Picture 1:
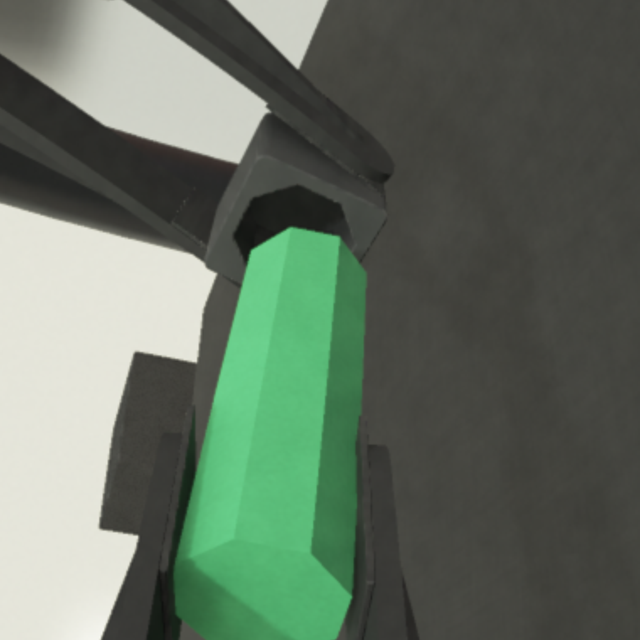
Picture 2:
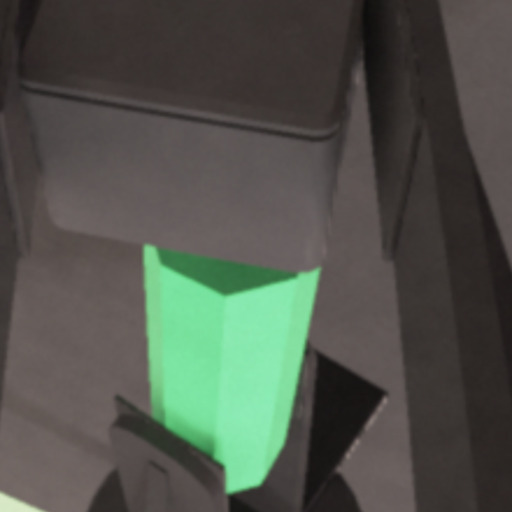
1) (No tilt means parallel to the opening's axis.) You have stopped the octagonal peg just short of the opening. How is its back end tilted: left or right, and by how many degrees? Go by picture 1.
Left, 2.7°
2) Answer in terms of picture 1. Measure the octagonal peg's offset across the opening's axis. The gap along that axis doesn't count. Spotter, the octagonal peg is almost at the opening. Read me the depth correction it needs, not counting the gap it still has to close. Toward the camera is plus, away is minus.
-1.2 mm
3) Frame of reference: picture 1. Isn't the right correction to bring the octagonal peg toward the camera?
No
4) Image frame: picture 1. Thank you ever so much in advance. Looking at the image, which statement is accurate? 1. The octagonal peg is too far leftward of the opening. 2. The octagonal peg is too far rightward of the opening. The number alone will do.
2
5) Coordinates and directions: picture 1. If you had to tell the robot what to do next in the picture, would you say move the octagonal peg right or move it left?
I'd say move it left.
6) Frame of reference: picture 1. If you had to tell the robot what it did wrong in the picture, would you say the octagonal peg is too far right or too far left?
I'd say it's too far right.
